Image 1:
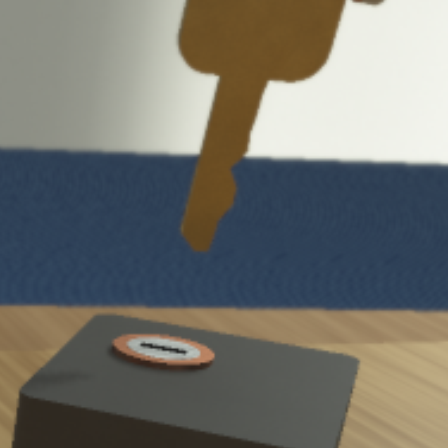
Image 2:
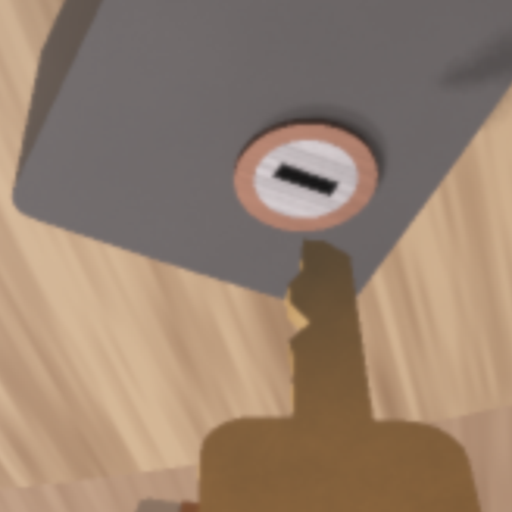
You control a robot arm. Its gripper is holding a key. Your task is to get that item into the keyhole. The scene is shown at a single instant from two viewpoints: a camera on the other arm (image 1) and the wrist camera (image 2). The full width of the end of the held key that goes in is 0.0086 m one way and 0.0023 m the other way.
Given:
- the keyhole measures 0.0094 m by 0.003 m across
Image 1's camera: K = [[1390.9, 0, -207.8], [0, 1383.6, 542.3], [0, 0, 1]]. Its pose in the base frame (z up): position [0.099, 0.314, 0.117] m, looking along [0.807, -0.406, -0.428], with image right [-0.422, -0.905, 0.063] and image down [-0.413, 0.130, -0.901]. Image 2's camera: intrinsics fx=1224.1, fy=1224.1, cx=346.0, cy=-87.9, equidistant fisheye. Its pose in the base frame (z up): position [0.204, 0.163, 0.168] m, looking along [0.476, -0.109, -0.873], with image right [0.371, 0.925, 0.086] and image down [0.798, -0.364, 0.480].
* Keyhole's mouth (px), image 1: (163, 348)
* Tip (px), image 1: (199, 249)
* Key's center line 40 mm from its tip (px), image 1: (256, 35)
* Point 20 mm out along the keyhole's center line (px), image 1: (181, 251)
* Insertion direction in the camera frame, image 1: [-0.06, 0.90, 0.43]
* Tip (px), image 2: (312, 247)
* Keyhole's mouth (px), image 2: (306, 179)
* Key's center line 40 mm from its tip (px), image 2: (335, 479)
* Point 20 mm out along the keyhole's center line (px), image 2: (315, 280)
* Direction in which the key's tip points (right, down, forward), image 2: [-0.08, -0.33, 0.94]
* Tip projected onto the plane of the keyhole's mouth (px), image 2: (301, 132)
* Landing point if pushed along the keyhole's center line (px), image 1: (178, 362)

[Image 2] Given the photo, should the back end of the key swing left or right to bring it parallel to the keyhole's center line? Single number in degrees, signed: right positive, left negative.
0

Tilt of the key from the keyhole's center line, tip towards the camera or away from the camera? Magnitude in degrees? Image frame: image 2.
Away, 10°

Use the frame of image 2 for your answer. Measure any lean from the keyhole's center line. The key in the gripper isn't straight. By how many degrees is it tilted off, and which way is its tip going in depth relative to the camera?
10°, tip away from the camera

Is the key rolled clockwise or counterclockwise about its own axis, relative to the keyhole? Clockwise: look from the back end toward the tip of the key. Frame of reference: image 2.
Counterclockwise

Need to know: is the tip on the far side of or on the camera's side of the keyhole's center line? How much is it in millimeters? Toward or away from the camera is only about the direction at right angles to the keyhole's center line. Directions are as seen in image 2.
Camera's side, 8.8 mm

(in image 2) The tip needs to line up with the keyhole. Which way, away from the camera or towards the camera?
Away

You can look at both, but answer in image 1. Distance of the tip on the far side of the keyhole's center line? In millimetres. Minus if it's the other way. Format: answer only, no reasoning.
-8.1

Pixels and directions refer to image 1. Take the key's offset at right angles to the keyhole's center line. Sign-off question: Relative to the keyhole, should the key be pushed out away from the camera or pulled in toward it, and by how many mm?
Out away from the camera, 8.1 mm
